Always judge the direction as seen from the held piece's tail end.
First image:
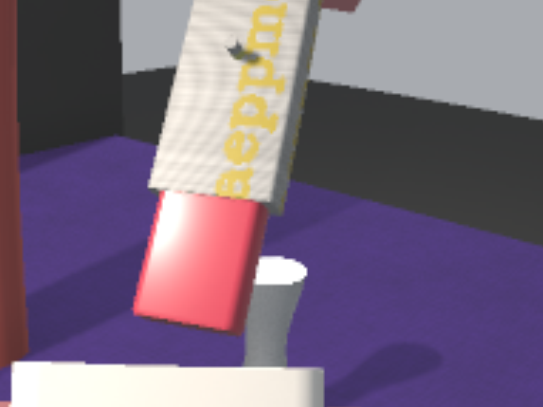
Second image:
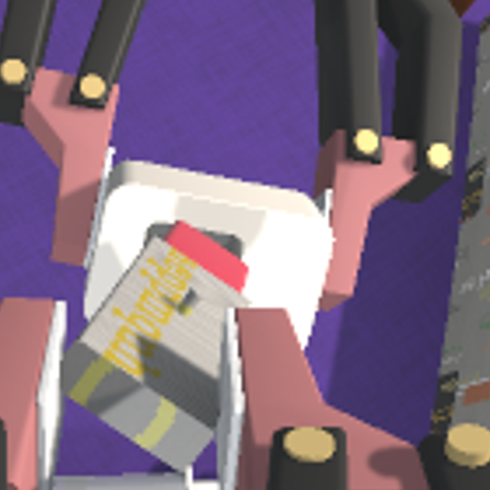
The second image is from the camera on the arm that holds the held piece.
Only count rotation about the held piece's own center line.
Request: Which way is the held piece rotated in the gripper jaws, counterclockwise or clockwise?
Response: clockwise
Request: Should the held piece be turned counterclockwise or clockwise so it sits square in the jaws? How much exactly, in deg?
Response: counterclockwise, 31°
